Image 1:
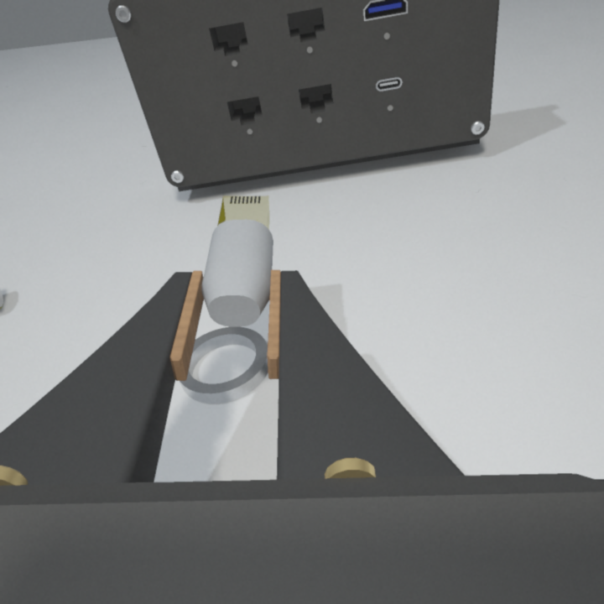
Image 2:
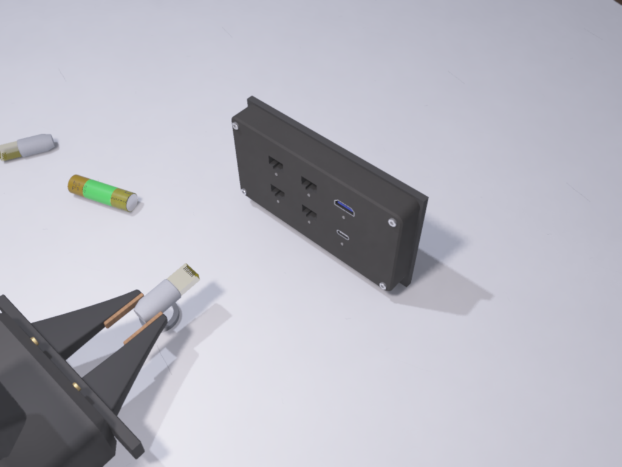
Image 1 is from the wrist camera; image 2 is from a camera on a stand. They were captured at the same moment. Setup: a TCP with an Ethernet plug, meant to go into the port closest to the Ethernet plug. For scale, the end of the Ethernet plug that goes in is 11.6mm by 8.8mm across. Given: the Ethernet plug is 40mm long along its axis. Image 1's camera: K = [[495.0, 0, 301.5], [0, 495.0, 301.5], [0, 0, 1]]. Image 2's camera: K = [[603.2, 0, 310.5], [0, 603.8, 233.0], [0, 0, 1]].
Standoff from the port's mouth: 78.2 mm
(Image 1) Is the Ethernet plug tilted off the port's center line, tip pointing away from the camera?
No
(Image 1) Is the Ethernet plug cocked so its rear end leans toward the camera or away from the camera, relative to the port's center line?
Away
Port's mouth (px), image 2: [277, 192]
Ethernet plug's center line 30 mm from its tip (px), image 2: [153, 304]
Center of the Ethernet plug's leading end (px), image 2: [193, 271]
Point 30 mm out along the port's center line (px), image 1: [238, 136]
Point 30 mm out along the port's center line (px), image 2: [244, 218]
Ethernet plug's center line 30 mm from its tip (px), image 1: [238, 280]
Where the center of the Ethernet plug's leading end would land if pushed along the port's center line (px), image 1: [259, 112]
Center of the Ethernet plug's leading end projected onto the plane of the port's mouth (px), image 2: [283, 198]
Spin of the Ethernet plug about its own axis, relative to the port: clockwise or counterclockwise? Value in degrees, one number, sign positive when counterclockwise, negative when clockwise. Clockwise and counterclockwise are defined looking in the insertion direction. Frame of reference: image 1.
-9
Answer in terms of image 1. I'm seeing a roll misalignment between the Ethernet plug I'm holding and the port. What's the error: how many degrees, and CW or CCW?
9° CW
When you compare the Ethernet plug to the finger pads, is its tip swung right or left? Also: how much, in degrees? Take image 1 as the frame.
0°
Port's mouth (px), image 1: [244, 109]
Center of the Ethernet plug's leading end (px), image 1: [246, 206]
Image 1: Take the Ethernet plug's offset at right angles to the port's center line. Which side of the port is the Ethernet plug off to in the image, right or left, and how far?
Right, 5.8 mm
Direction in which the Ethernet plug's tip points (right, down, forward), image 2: [0.67, -0.61, 0.42]
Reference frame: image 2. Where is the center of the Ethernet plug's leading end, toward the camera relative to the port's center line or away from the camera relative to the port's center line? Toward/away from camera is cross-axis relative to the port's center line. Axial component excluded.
Toward
